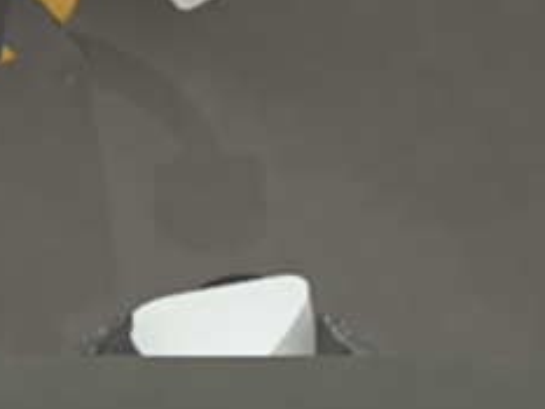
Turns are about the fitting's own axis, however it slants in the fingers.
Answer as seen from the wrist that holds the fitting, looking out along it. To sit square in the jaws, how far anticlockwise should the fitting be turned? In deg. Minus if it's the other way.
-11
